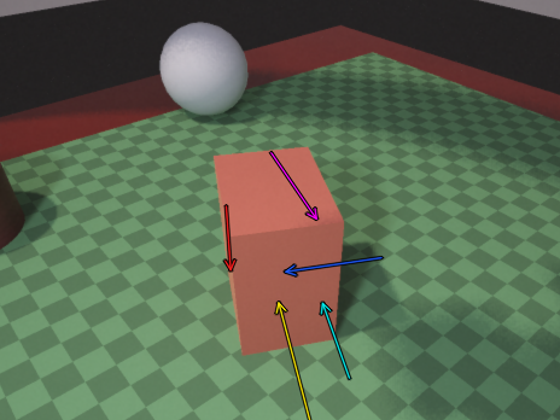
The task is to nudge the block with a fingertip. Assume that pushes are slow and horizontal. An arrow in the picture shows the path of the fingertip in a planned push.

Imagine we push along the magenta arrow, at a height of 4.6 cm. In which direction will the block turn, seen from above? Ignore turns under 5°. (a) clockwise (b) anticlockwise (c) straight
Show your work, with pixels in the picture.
The push goes from (271, 152) to (316, 218).
In the picture, it goes mostly down.
The center of mass is at (275, 249). Projected to the push's height, it's at (274, 227).
The push's line passes right of the center of mass.
Pushing down, right of the center of mass, turns it clockwise.
Answer: a
